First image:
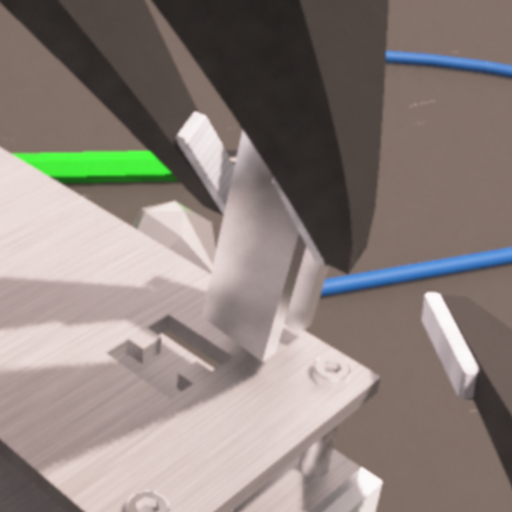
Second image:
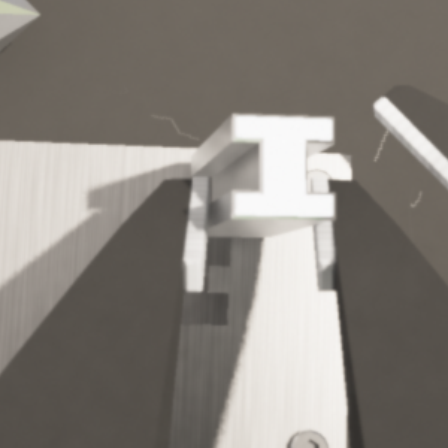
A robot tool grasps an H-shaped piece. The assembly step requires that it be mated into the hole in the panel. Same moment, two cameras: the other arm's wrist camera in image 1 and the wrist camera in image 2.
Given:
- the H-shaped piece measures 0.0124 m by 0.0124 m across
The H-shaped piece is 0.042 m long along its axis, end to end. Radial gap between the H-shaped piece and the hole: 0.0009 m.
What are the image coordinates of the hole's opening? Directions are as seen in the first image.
(169, 354)
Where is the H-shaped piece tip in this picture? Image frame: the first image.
(256, 322)
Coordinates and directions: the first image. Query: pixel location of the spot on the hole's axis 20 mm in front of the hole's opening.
(176, 250)
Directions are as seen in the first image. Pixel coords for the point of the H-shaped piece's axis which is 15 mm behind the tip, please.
(275, 251)
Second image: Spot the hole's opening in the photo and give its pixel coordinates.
(184, 278)
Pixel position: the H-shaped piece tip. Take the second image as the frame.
(230, 196)
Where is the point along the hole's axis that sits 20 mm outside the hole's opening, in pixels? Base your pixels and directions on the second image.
(181, 274)
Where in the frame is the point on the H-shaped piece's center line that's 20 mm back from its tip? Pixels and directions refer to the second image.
(252, 184)
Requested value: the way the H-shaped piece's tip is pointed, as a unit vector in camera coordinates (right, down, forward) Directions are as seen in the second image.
[-0.16, 0.16, 0.97]
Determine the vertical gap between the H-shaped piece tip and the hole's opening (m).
0.0035
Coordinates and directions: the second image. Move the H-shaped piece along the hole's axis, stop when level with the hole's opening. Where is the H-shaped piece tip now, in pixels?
(229, 198)
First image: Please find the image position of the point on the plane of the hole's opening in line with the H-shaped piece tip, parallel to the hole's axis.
(254, 339)
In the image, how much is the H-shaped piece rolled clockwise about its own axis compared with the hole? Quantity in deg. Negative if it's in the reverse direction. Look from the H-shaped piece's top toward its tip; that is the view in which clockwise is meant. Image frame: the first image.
-2
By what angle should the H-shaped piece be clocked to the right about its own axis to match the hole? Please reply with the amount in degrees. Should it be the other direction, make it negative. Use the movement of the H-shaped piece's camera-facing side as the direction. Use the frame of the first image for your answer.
-2
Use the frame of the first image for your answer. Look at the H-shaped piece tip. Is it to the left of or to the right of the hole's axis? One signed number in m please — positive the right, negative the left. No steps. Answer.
+0.0130
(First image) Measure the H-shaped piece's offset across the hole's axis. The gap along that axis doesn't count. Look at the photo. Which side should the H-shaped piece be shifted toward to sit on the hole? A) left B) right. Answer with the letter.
A
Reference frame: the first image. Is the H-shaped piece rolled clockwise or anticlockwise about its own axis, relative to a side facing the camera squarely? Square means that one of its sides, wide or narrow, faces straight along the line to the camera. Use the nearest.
clockwise
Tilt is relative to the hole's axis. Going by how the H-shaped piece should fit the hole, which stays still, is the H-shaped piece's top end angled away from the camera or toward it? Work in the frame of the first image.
The top end is angled 5 degrees toward the camera.
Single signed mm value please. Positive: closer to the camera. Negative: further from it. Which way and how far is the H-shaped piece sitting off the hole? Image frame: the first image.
-5.7
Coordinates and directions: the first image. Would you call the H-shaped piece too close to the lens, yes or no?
No
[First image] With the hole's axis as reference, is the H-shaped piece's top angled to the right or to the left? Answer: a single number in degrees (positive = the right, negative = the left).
+6
